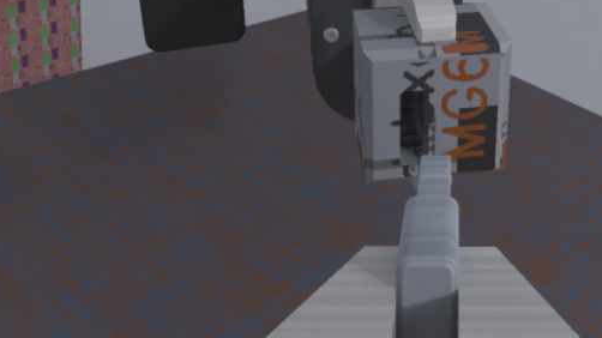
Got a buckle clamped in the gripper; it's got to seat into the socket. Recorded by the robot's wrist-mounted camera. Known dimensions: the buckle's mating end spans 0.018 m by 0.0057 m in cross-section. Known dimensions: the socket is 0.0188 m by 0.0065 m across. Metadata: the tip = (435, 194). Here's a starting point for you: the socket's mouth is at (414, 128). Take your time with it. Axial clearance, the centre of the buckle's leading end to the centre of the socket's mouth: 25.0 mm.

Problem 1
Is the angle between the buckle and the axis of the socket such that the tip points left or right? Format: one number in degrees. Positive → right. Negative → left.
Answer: 9
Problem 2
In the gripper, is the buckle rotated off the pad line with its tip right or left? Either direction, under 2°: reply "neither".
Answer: neither
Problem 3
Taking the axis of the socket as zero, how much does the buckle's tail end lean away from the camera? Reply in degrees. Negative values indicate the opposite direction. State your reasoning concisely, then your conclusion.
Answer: Tip at (435, 194)
30 mm back along its center line: (430, 278)
If it were straight, that would be at (470, 305)
The difference has a component of 33.5 px closer to the camera
At about 4.91 px/mm, that's 33.5 / 4.91 = 6.8 mm
Its tail end leans asin(6.8 / 30) = 13° that way, so its tip points farther from the camera
=> -13
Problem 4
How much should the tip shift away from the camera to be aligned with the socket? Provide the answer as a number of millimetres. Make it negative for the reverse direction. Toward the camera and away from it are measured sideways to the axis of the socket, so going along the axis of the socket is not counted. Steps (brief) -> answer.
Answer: Tip at (435, 194), socket at (414, 128)
Gap along the axis ≈ 25.0 mm
Pushed straight in, it lands at (415, 129)
Its miss has a component of 1.1 px farther from the camera
Scale that way ≈ 3.85 px/mm
Offset = 1.1 / 3.85 = 0.3 mm
=> -0.3
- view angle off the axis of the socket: 32°
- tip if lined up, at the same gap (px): (435, 193)
